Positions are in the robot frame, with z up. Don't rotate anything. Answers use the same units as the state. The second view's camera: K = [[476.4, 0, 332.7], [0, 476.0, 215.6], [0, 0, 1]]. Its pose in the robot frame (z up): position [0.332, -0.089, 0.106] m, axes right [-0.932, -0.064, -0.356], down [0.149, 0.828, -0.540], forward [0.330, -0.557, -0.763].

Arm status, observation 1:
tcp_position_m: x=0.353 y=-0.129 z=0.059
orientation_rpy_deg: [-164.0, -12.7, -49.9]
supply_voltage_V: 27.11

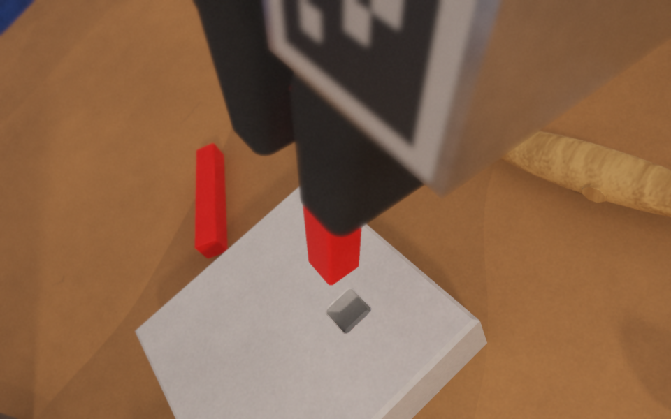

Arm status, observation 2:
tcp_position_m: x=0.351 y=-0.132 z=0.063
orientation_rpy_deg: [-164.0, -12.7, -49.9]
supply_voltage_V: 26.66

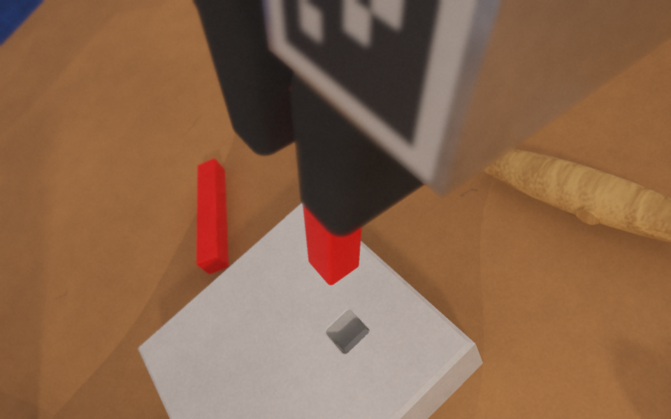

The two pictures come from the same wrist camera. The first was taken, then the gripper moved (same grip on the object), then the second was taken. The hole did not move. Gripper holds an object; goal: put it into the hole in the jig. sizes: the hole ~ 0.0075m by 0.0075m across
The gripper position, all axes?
x=0.351 y=-0.132 z=0.063
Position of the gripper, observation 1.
x=0.353 y=-0.129 z=0.059
